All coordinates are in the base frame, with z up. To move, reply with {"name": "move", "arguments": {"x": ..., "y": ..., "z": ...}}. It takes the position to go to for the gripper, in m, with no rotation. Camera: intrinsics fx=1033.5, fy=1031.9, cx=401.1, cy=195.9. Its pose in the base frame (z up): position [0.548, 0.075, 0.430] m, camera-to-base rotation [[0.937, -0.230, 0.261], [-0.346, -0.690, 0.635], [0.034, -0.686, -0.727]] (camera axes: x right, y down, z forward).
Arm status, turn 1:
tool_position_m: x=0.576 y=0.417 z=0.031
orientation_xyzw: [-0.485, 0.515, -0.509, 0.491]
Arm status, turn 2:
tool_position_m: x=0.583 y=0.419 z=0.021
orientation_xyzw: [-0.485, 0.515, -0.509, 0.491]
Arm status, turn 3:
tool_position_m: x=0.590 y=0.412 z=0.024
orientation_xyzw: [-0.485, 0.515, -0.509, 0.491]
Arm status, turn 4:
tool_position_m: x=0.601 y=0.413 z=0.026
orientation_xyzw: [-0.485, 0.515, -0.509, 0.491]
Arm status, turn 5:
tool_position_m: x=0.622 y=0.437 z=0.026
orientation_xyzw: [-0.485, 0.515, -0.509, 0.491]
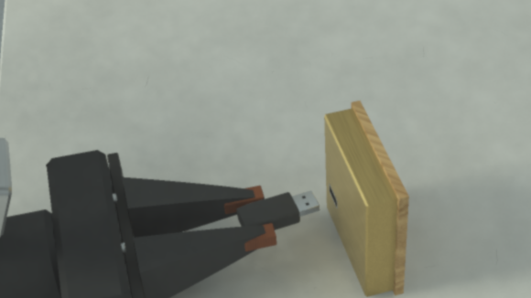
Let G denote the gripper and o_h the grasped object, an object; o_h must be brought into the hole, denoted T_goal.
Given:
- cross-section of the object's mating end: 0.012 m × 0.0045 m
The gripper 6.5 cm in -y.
{"name": "move", "arguments": {"x": 0.622, "y": 0.372, "z": 0.026}}
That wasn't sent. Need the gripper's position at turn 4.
x=0.601 y=0.413 z=0.026
